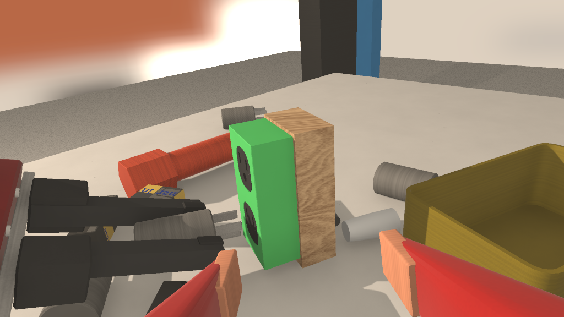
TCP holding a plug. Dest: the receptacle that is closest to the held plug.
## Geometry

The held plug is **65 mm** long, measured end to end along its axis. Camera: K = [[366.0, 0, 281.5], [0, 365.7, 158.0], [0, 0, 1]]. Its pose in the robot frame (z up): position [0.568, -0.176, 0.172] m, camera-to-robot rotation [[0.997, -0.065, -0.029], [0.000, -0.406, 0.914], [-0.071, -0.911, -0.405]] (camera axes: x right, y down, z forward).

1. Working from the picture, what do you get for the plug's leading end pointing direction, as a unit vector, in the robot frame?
[0.94, 0.33, -0.04]
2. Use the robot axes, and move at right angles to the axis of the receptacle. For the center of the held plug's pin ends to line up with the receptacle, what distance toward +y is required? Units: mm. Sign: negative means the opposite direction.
-1.6
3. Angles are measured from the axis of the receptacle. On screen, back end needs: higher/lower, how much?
Lower, 5°
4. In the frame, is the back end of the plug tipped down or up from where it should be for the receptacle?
up
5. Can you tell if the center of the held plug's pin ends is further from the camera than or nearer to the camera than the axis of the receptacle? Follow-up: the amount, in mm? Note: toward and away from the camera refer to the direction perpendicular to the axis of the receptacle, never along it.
Hard to tell from this view: somewhere between 7.0 mm nearer and 6.0 mm further. A closer look or another angle would help.
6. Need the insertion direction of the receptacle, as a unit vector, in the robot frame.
[0.91, 0.41, 0.00]
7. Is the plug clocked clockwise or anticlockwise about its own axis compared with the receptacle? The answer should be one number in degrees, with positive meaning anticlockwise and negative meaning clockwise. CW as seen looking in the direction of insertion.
-7
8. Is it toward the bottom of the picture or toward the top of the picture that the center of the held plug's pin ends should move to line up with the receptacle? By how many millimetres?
down, 0.6 mm
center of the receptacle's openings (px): x=250, y=223
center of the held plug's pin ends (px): x=239, y=225
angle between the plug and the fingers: 20°
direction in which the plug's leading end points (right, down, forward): [0.95, -0.15, 0.29]
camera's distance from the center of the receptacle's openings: 25.2 cm
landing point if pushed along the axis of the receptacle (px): x=249, y=222
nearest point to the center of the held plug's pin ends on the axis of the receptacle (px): x=240, y=226
